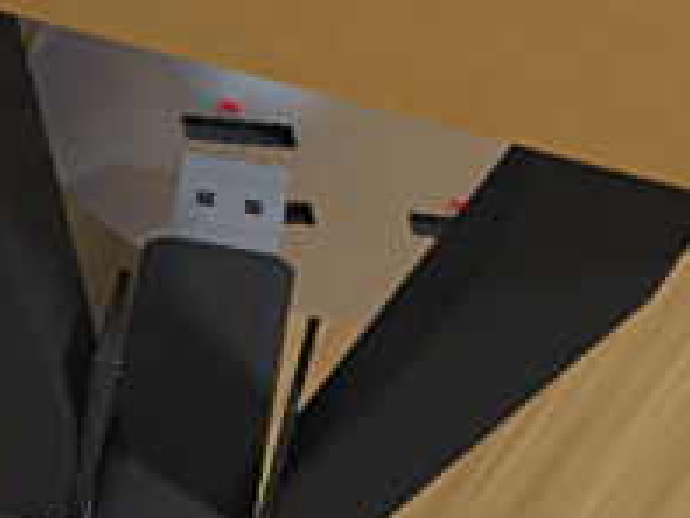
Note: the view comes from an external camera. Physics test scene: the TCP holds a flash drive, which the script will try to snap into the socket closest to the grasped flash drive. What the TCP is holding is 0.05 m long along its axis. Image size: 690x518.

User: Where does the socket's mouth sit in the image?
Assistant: (238, 131)
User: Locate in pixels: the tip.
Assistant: (235, 168)
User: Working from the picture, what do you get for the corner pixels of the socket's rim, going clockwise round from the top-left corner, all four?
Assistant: (178, 114), (291, 124), (297, 149), (186, 139)
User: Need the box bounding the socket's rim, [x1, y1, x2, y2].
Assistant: [178, 114, 297, 149]
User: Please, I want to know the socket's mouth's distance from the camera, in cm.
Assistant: 35.6 cm
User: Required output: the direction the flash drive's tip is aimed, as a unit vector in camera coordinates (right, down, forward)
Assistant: [0.11, -0.80, 0.59]
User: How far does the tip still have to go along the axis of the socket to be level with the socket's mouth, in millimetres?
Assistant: 3.4 mm
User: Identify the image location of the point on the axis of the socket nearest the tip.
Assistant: (231, 158)
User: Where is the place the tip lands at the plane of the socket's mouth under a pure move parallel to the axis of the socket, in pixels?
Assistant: (241, 142)
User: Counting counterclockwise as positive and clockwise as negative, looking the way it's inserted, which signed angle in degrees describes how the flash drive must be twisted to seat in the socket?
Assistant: 14°
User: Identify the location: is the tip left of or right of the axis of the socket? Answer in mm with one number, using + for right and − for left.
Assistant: 0.6
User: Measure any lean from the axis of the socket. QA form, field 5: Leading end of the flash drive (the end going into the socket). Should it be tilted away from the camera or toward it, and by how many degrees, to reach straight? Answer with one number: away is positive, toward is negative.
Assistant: -2°
